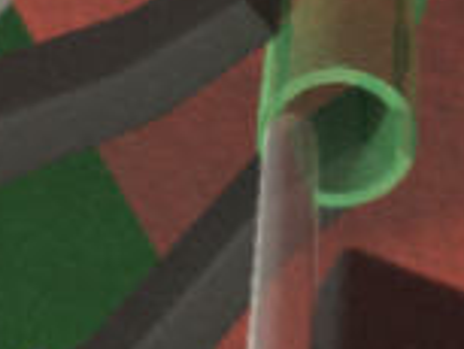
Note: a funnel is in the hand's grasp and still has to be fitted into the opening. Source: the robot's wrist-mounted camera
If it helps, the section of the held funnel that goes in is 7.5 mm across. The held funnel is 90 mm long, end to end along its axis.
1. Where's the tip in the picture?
(290, 136)

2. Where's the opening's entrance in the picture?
(336, 139)

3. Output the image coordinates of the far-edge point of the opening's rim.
(332, 194)

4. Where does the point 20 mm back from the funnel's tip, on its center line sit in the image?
(287, 237)

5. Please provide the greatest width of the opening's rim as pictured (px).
130

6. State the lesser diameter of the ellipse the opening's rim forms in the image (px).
111

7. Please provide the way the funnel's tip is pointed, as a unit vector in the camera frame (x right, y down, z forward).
[0.05, -0.72, 0.70]

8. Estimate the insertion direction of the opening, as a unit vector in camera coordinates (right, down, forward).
[0.08, -0.72, 0.69]

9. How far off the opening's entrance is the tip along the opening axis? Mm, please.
1.7 mm

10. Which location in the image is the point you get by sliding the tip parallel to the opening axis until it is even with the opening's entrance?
(291, 128)

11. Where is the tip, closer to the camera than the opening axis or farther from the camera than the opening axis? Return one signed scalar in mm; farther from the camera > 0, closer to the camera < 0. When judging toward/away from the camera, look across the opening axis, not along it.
-1.2

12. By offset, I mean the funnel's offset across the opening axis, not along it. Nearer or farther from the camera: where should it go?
farther

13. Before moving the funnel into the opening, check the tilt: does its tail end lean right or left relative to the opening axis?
Right

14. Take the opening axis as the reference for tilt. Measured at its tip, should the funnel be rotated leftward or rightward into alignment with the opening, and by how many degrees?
Rightward, 2°

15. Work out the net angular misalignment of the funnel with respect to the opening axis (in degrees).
2
